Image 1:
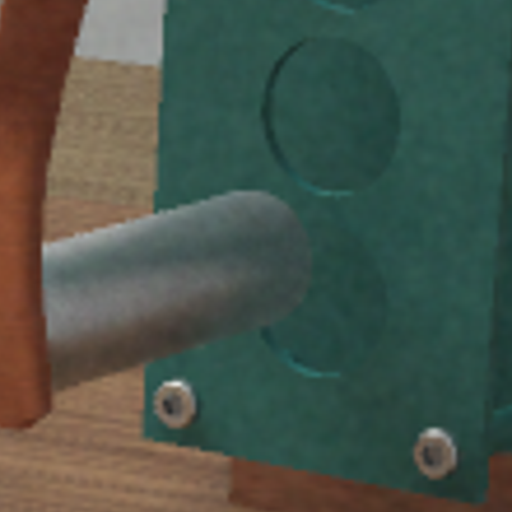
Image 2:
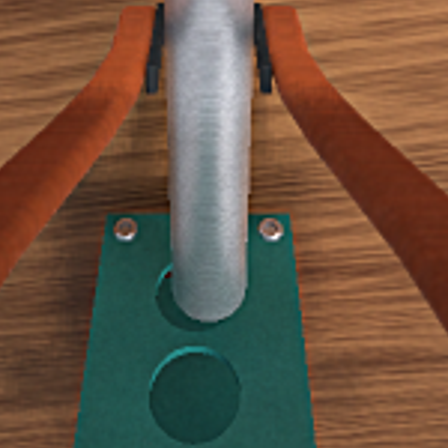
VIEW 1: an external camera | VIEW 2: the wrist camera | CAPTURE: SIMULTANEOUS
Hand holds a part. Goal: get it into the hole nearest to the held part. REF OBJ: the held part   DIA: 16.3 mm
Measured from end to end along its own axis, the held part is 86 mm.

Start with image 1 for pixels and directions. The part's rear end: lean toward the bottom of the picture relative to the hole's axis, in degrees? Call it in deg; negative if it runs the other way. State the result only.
0

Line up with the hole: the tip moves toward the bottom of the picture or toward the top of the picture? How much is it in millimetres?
7 mm down

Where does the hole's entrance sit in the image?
(318, 299)

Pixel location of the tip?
(253, 258)

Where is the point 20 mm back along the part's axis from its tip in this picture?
(164, 284)

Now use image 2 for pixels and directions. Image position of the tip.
(208, 285)

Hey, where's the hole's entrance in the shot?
(196, 291)

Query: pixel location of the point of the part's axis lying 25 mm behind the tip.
(208, 204)

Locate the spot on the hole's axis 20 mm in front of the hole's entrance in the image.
(195, 231)

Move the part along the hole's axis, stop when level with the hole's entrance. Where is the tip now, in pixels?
(208, 317)

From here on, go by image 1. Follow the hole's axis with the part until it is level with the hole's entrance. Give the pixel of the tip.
(300, 243)

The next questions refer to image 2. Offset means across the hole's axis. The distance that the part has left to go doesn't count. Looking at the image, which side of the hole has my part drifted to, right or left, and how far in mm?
Right, 3 mm

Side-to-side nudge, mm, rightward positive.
-3 mm
